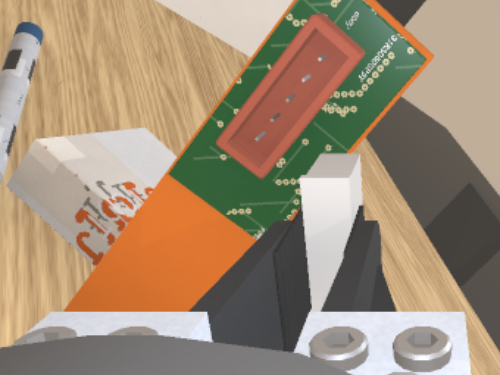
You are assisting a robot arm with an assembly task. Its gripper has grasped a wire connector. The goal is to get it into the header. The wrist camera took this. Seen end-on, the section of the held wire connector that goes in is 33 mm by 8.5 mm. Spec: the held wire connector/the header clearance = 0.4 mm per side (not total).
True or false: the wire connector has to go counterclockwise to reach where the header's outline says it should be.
False.
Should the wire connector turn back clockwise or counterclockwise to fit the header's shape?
clockwise
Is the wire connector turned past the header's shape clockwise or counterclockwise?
counterclockwise
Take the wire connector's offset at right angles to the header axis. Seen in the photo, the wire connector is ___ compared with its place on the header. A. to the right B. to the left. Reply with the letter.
A
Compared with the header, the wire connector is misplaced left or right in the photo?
Right
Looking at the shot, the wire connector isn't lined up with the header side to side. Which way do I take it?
Left
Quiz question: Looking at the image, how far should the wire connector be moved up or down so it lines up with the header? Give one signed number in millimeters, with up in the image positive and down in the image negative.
+25.8 mm
